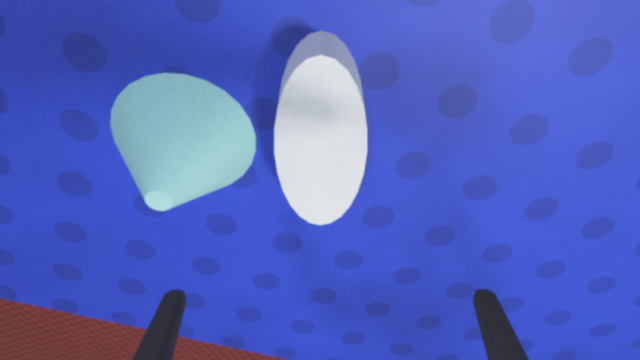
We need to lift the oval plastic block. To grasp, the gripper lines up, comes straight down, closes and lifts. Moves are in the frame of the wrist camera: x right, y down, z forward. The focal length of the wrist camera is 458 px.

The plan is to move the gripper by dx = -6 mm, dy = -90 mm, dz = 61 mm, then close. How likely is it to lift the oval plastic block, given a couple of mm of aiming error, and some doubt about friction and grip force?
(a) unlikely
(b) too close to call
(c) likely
b

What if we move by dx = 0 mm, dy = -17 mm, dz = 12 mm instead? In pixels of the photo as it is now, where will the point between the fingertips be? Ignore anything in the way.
[328, 236]

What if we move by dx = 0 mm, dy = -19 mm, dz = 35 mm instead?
[326, 222]

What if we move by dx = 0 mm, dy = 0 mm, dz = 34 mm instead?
[327, 273]

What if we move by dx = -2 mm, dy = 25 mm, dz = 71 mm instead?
[321, 310]
